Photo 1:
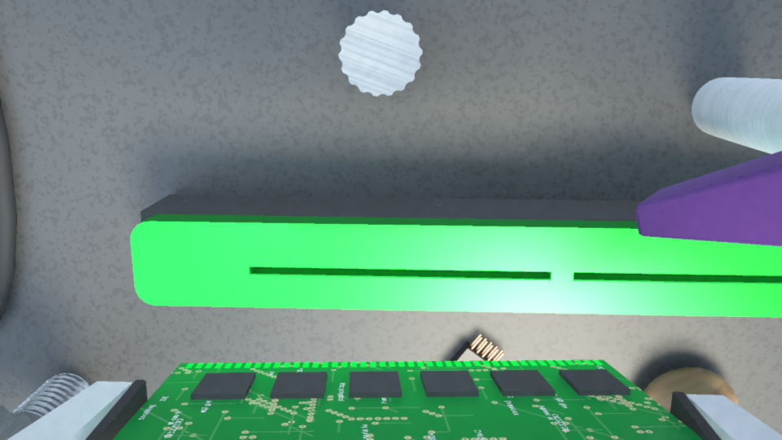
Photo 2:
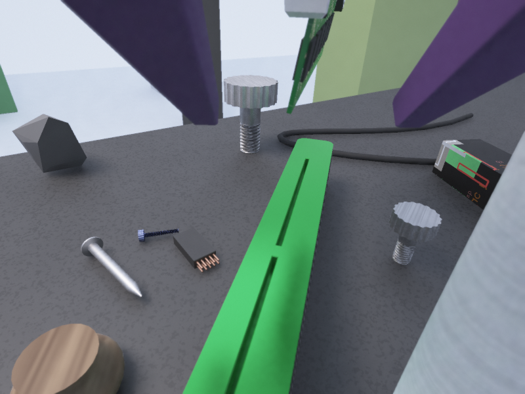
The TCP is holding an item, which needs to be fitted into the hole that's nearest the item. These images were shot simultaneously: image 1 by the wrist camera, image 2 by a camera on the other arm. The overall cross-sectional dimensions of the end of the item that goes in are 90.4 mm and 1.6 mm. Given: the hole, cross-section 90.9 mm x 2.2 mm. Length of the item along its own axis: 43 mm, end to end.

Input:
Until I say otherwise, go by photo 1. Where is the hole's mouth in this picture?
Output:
(399, 273)

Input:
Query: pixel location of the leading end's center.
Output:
(395, 364)

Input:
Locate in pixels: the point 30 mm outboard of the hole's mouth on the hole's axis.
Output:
(397, 310)

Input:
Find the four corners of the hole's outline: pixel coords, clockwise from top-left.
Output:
(255, 267), (544, 272), (544, 279), (255, 274)

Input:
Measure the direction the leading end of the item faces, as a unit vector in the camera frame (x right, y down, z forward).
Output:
[-0.05, -0.08, 1.00]

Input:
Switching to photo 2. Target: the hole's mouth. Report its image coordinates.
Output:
(296, 192)

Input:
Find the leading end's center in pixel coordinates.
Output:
(308, 76)

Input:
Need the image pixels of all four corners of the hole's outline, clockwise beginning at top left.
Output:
(305, 159), (308, 159), (282, 243), (277, 242)

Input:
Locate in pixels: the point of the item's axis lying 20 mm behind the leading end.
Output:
(321, 28)

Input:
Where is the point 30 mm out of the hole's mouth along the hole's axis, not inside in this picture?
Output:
(301, 141)

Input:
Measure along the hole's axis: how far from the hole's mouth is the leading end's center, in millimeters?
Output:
60.7 mm

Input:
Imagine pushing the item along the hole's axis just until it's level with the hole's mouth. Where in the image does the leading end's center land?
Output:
(296, 192)

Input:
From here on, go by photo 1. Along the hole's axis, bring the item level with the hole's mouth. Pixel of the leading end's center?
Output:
(400, 273)

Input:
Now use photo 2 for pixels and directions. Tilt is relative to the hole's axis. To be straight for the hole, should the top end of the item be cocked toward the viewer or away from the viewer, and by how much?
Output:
Away from the viewer, 6°

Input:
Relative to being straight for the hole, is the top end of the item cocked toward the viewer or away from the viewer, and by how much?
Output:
Toward the viewer, 6°

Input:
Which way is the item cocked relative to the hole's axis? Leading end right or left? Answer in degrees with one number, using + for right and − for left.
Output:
-9

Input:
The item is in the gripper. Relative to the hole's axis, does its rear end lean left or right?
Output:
right

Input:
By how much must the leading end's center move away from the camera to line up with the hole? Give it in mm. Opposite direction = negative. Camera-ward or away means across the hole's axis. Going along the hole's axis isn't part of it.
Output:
0.2
